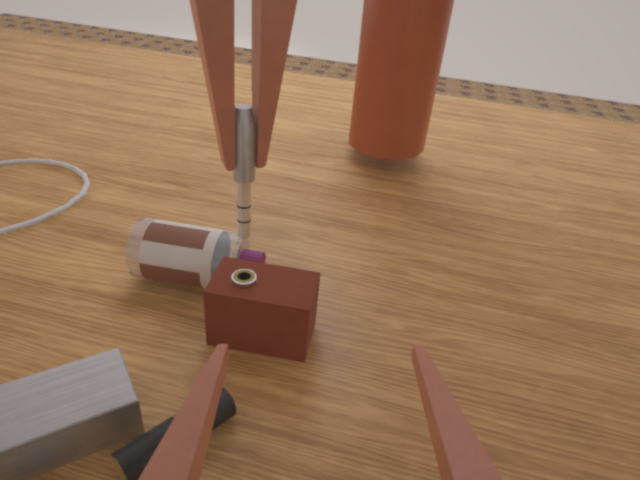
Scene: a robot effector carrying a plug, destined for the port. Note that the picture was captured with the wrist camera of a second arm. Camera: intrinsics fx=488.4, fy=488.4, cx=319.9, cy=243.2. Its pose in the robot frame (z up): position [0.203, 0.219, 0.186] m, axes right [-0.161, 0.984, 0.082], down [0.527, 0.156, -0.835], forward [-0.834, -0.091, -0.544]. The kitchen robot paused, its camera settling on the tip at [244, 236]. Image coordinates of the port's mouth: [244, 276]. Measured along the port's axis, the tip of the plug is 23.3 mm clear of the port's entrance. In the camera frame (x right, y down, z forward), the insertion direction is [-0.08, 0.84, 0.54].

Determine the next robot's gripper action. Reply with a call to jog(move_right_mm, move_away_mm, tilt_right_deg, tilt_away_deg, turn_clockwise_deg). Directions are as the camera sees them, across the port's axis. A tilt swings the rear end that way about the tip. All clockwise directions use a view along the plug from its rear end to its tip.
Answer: jog(0.0, 0.0, 0, 0, 0)
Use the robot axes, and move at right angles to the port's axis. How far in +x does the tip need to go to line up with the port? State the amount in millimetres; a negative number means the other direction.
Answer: 0
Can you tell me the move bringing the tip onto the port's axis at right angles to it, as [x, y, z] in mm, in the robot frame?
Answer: [0.0, 0.0, 0.0]
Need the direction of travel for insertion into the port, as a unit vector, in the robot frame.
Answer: [0.00, 0.00, -1.00]
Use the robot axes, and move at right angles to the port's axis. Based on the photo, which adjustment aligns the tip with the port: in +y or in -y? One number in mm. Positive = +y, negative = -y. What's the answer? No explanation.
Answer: 0
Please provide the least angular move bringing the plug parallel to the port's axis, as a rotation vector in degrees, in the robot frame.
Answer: [0, 0, 0]
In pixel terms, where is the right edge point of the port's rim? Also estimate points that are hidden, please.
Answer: [251, 276]
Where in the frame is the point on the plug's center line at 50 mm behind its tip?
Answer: [243, 134]
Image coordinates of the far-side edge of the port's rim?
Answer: [244, 272]
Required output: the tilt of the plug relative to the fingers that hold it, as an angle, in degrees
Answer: 0.0°
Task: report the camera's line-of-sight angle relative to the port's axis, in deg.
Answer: 52.9°
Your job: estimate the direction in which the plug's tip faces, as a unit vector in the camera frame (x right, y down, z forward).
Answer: [-0.08, 0.84, 0.54]
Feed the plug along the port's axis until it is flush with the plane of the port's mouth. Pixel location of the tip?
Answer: [244, 276]
